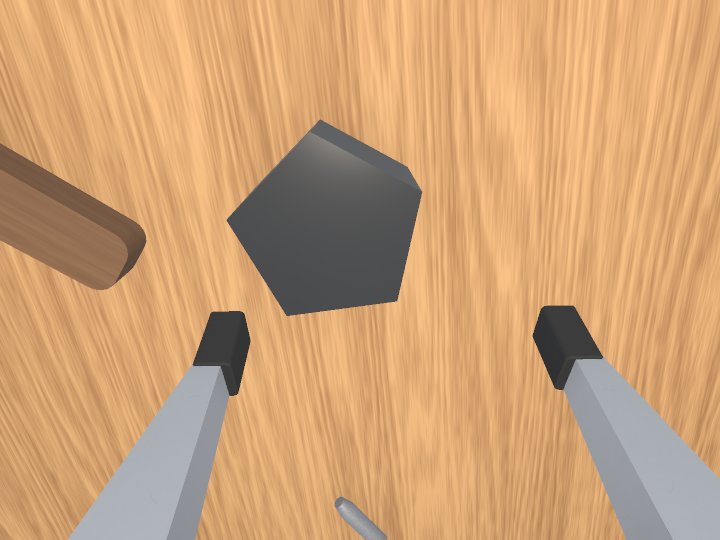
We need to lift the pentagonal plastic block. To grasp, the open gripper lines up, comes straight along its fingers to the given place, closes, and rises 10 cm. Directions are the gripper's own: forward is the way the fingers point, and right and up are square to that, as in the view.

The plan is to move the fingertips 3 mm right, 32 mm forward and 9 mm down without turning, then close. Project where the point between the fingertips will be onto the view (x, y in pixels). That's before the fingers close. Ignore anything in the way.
[393, 278]

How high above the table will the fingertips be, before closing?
24 mm

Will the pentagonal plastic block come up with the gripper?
No
